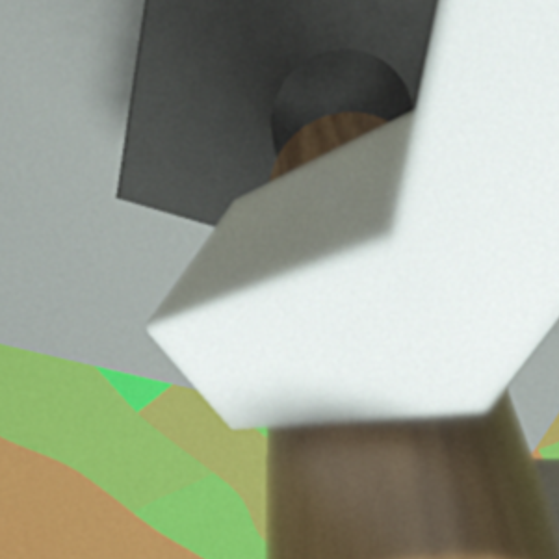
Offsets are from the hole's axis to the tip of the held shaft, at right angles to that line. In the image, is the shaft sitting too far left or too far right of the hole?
Left
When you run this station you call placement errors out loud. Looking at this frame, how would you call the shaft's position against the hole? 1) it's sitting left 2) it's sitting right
1
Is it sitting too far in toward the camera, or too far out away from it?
Too far in toward the camera
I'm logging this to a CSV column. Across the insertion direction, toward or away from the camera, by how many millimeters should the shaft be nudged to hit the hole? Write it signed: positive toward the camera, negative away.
-0.6
